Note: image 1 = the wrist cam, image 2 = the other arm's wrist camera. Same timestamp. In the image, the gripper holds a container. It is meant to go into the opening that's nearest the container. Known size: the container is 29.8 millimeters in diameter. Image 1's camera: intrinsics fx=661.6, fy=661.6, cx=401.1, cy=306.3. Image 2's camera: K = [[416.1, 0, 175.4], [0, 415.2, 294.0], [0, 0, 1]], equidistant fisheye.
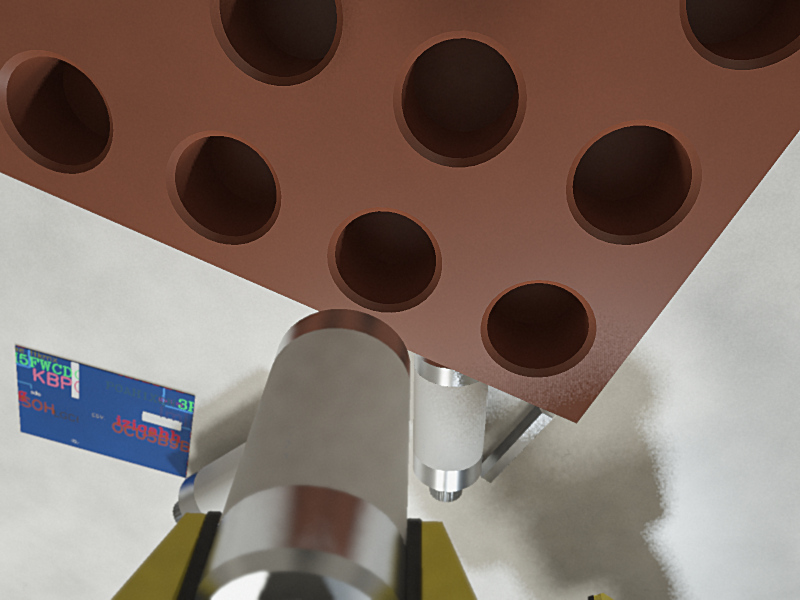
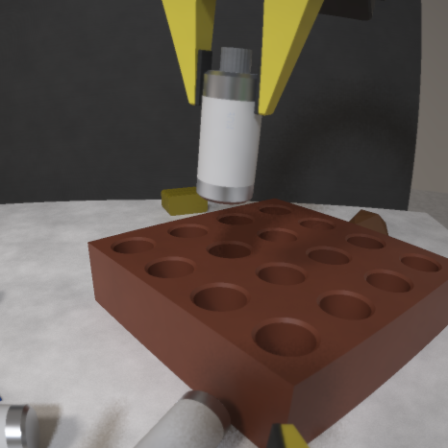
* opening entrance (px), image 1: [384, 262]
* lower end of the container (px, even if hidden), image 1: [344, 361]
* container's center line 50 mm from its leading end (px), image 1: [312, 542]
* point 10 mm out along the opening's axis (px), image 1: [378, 277]
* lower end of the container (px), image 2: [224, 196]
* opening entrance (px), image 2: [220, 296]
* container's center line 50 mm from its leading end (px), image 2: [232, 102]
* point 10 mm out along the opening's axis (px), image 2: [220, 280]
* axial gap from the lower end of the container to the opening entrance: 58.3 mm
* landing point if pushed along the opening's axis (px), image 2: [222, 293]
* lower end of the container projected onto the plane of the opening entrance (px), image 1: [384, 252]
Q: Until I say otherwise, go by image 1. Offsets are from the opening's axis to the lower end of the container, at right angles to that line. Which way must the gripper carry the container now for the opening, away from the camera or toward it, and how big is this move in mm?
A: Away from the camera, 2.9 mm.
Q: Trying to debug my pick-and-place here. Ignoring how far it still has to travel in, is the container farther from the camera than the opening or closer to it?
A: Closer
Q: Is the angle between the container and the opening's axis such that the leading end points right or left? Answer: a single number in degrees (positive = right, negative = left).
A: -6
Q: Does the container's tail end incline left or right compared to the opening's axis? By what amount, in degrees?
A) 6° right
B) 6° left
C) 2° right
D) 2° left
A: A
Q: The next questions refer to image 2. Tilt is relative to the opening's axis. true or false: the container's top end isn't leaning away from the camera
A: true
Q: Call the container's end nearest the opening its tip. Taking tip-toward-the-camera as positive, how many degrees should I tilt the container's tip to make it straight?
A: 3 degrees
